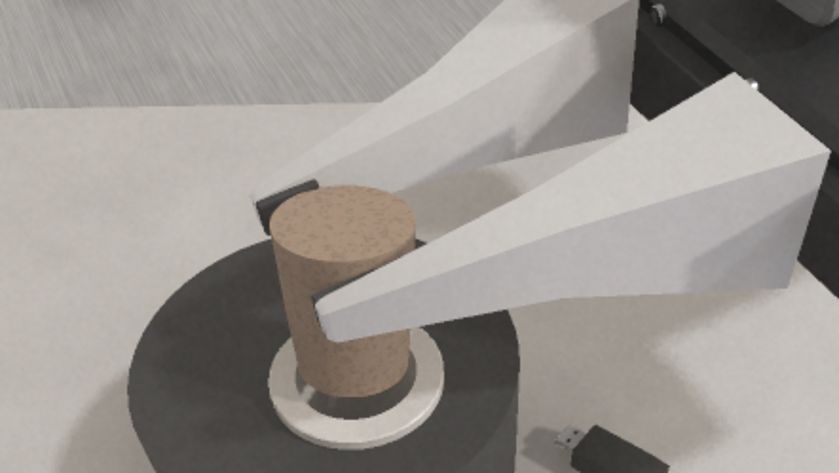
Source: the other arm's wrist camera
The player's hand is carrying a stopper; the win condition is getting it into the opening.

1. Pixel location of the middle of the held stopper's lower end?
[353, 361]
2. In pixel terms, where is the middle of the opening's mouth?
[356, 372]
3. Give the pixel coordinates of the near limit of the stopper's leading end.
[360, 396]
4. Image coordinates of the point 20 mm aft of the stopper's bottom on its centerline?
[348, 291]
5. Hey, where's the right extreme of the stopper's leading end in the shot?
[407, 356]
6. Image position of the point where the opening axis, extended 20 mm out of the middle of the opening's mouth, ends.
[345, 312]
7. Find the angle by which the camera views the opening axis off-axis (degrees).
43 deg
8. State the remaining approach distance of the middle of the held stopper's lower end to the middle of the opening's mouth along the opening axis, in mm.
3.9 mm
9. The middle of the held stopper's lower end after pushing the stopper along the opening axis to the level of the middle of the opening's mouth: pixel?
[355, 372]
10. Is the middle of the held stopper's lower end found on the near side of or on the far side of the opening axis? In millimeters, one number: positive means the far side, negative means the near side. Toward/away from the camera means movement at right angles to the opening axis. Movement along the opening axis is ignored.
-0.1
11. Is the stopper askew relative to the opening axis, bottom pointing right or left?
left
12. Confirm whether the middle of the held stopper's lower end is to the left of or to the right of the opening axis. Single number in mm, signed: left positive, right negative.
0.2
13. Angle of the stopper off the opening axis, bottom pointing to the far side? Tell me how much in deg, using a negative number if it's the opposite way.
-8
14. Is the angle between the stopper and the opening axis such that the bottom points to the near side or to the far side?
near side
